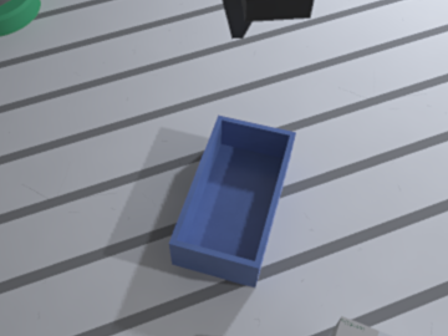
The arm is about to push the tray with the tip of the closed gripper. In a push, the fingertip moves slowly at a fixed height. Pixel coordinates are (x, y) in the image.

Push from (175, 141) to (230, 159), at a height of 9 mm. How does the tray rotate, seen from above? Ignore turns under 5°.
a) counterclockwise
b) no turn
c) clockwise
c
